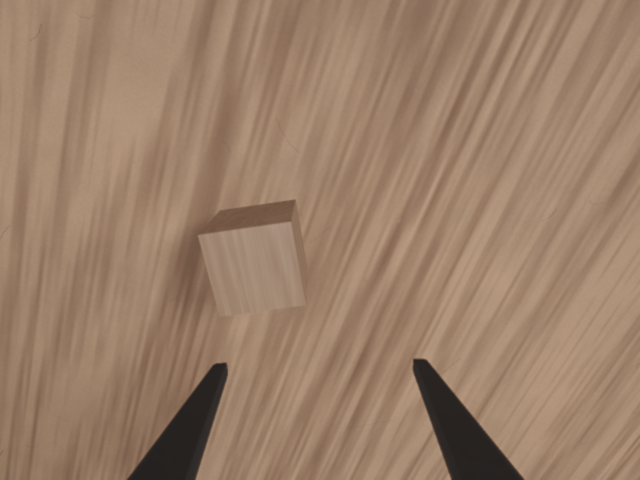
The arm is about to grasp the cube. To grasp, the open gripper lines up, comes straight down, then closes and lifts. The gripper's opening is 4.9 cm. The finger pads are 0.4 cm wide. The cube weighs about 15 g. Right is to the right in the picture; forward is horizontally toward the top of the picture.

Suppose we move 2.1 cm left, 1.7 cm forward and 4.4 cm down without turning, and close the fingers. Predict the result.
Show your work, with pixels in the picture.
Open fingertips: [192, 248] and [329, 245]
Their height above the table: 1.3 cm
Way in: clear.
The fingers overlap it by 1.6 cm from their tips.
Width at the pads: 2.9 cm
Once gripped, the pads press on it about 5° from head-on.
Weight: about 15 g
Center of mass: [260, 254], 0.2 cm horizontally from the middle of where it's gripped
The pads can hold that.
Answer: It's held firmly, and lifts cleanly.

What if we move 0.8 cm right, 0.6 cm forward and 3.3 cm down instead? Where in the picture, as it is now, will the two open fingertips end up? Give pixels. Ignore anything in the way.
[271, 290] and [415, 287]

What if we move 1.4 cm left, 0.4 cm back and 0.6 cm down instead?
[182, 365] and [355, 361]

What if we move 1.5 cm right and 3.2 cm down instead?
[290, 306] and [432, 303]

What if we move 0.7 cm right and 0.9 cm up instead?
[248, 393] and [451, 388]

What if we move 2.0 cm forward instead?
[220, 299] and [419, 294]
